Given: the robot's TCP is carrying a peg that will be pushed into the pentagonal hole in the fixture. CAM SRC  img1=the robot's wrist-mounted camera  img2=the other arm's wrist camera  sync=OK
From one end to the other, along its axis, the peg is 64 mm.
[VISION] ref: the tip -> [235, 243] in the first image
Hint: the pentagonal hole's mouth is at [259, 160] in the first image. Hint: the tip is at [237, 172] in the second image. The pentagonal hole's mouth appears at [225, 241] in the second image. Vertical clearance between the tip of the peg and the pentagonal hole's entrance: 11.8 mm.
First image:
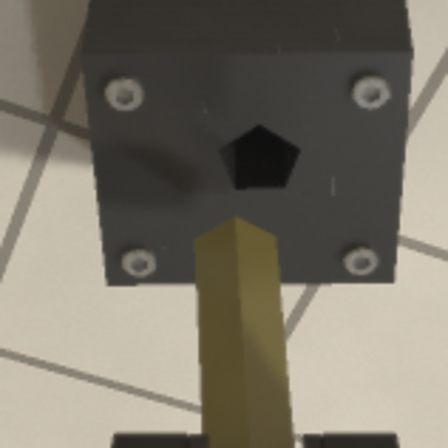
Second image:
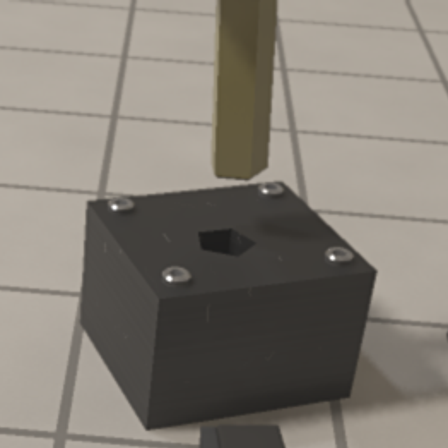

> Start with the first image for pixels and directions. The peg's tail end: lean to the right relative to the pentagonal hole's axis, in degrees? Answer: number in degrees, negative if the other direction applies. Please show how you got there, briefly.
Tip at [235, 243]
30 mm back along its center line: [245, 409]
If it were straight, that would be at [233, 396]
The difference has a component of 12.5 px to the right
At about 7.96 px/mm, that's 12.5 / 7.96 = 1.6 mm
Its tail end leans asin(1.6 / 30) = 3° that way, so its tip points to the left
Answer: +3
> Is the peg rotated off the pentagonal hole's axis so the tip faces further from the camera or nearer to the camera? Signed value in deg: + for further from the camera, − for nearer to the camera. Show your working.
Tip at [235, 243]
30 mm back along its center line: [245, 409]
If it were straight, that would be at [233, 396]
The difference has a component of 13.7 px further from the camera
At about 5.56 px/mm, that's 13.7 / 5.56 = 2.5 mm
Its tail end leans asin(2.5 / 30) = 5° that way, so its tip points nearer to the camera
Answer: -5
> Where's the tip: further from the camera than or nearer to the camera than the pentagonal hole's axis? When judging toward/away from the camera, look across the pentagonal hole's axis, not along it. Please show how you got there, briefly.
The first image: tip at [235, 243], pentagonal hole at [259, 160]
The second image: tip at [237, 172], pentagonal hole at [225, 241]
Let g be the gap along the axis, d the offset away from the first image's camera, and s the offset to the right in the first image
s ≈ -3.4 mm
In the first image it looks 11.4 mm out along the axis: 0.59 g + 0.81 d + 0.01 s = 11.4
In the second image it looks 13.5 mm out along the axis: 0.89 g + 0.4 d - 0.2 s = 13.5
Solving: g = 12.0 mm, d = 5.4 mm
Answer: further
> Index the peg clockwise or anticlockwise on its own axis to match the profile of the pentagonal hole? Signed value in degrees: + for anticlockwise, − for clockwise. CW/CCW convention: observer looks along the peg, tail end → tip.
0
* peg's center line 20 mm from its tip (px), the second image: [241, 68]
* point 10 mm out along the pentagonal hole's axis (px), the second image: [231, 194]
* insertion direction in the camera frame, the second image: [-0.05, 0.81, 0.58]
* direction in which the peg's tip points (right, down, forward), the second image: [0.03, 0.85, 0.53]
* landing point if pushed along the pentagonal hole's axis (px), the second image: [229, 227]
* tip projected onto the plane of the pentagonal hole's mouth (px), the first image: [235, 192]
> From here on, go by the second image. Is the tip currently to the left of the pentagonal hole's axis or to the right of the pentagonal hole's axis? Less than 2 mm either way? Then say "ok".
ok
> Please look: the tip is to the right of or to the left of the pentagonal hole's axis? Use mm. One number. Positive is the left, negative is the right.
-0.5
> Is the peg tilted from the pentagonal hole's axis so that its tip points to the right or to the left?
right
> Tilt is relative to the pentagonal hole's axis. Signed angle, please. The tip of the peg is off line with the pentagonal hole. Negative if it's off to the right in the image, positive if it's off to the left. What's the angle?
-5°
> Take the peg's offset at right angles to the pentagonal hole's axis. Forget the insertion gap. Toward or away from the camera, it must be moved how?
Toward the camera
